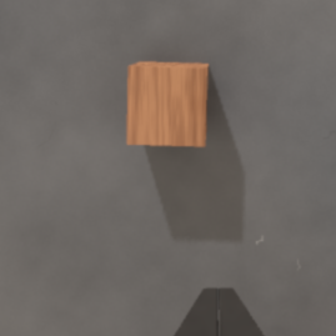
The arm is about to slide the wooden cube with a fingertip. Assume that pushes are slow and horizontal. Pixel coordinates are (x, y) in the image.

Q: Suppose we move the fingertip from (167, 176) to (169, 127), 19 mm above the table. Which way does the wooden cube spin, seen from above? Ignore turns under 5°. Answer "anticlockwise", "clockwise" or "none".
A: none
